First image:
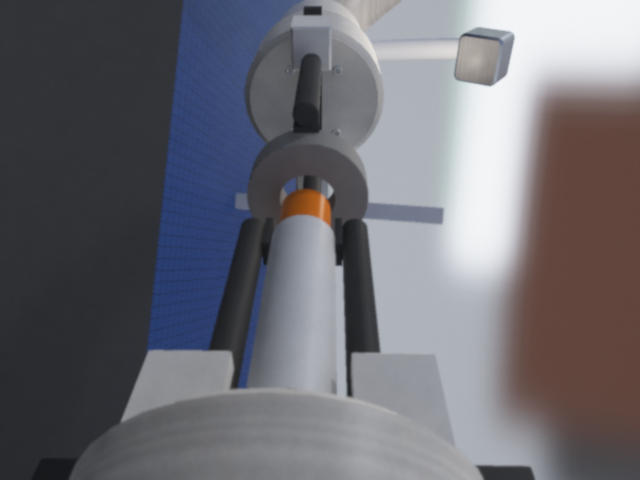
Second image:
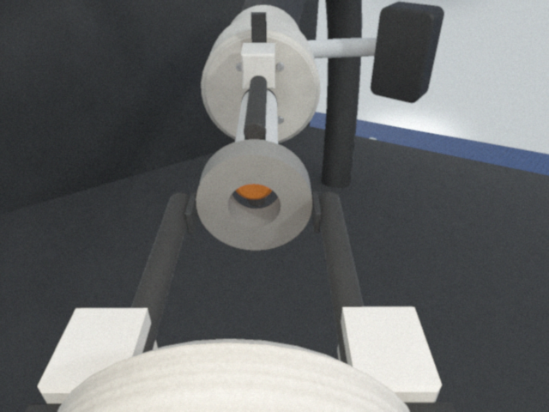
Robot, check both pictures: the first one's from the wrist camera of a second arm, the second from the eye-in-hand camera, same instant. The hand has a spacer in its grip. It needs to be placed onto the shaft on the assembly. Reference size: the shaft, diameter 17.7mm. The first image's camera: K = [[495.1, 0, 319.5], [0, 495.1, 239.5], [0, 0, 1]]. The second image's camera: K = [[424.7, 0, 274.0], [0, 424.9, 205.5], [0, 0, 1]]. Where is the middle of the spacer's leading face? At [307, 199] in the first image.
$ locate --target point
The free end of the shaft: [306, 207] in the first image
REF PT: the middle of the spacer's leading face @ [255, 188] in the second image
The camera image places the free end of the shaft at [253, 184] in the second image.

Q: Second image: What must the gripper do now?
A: It's lined up and straight, so guide it straight on.
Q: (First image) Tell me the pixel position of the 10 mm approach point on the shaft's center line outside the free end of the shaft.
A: [307, 193]
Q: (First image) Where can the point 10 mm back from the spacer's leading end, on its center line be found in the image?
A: [308, 186]
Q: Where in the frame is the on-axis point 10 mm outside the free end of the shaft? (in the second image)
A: [252, 198]
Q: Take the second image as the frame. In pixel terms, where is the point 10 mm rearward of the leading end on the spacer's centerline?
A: [254, 202]
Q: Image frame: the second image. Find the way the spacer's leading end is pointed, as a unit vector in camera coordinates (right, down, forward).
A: [0.00, -0.57, 0.82]
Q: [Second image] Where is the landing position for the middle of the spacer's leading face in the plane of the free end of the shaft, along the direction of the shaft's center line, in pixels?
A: [255, 184]
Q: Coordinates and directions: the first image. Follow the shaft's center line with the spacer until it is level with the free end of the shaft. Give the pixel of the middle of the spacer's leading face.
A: [307, 204]
